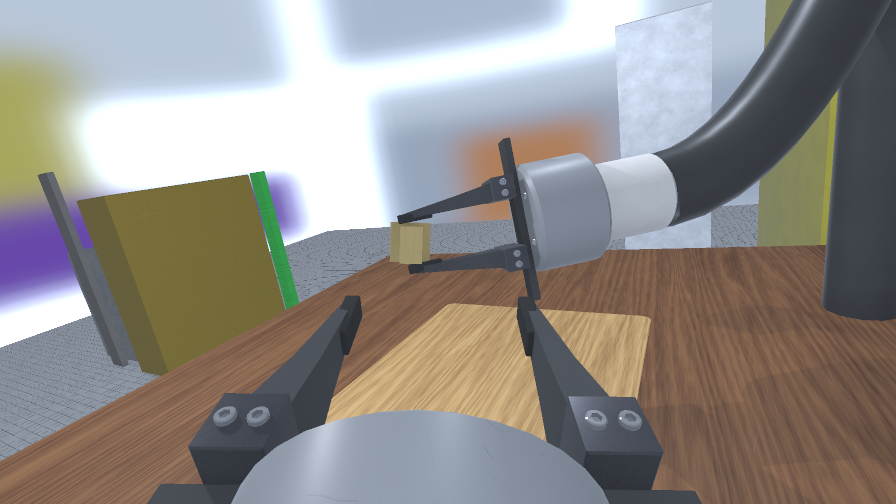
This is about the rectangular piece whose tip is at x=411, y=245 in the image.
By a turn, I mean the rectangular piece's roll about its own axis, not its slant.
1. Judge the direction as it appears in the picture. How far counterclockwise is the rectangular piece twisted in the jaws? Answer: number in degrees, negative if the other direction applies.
-14
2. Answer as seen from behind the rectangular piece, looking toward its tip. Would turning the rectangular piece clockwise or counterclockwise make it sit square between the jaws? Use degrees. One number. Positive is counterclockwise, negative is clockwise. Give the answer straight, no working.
-14
